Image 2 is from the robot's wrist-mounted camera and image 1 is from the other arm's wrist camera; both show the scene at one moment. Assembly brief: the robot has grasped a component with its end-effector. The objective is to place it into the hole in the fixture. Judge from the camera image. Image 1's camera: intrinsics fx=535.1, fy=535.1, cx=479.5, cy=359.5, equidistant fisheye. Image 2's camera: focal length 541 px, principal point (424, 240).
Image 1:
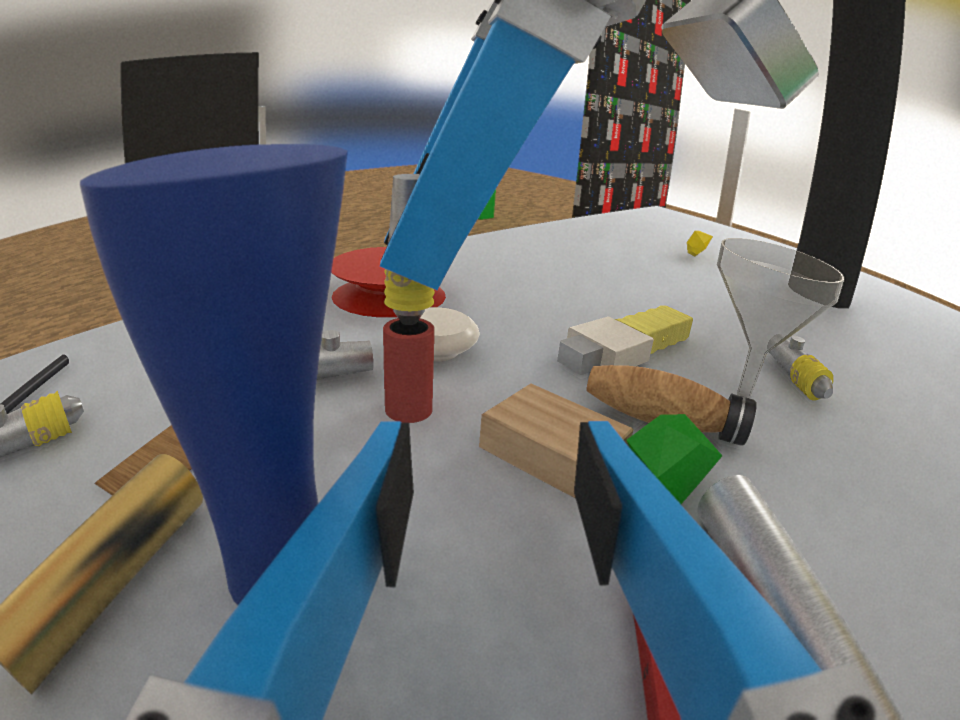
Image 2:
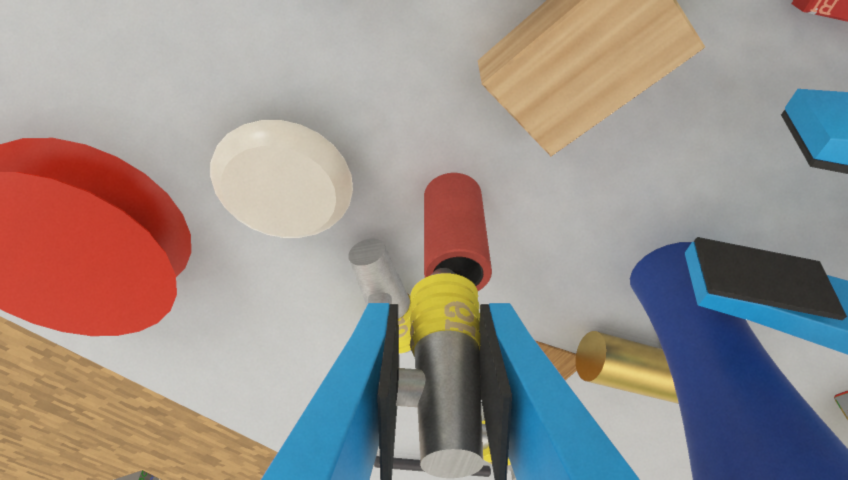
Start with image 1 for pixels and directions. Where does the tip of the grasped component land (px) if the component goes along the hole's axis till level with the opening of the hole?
(409, 322)

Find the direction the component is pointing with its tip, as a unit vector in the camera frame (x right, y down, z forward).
[-0.07, 0.88, 0.47]

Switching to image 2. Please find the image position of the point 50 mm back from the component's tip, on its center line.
(451, 450)

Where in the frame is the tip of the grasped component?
(443, 275)

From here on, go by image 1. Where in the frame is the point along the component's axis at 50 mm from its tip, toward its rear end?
(411, 185)

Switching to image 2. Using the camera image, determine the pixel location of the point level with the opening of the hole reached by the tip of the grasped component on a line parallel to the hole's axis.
(443, 274)

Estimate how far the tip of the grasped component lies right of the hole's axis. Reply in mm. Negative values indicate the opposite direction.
-4.1

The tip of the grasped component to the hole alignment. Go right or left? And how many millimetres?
Right, 4.1 mm

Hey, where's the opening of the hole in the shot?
(458, 274)

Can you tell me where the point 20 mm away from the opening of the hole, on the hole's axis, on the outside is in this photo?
(462, 333)

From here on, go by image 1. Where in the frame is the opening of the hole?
(408, 326)

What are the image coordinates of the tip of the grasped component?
(409, 321)

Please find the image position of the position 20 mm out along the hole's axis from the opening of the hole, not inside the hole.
(409, 273)
